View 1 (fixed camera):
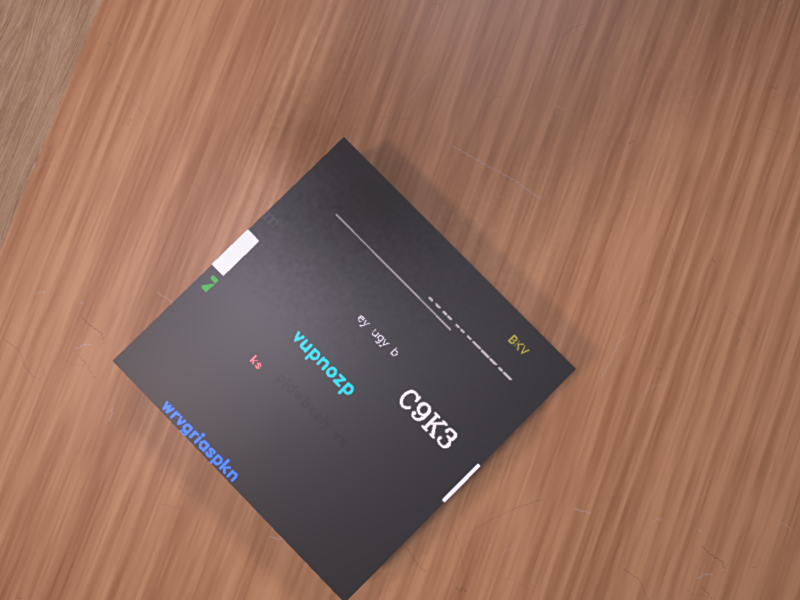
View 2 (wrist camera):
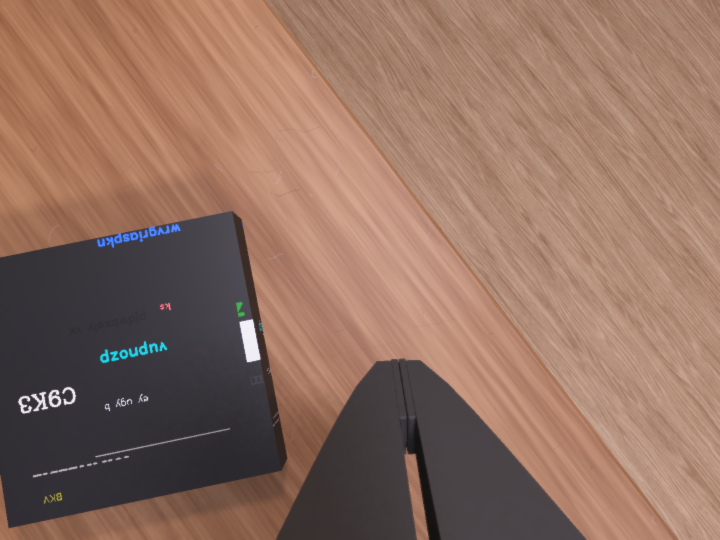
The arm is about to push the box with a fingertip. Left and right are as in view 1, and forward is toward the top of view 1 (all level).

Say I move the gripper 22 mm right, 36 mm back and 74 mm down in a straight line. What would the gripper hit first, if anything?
Nothing
